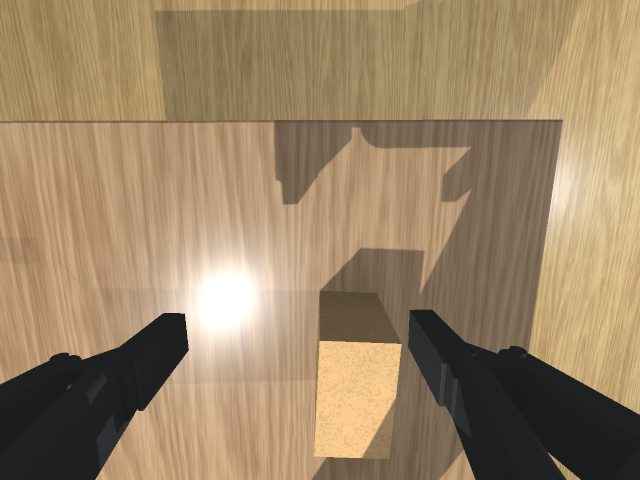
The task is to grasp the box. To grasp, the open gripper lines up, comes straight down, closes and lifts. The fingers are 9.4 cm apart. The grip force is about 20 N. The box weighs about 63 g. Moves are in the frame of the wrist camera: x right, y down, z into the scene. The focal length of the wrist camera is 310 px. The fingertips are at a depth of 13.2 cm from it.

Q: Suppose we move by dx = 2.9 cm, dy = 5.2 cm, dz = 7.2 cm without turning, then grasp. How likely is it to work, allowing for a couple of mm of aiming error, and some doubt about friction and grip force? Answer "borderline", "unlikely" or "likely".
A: likely
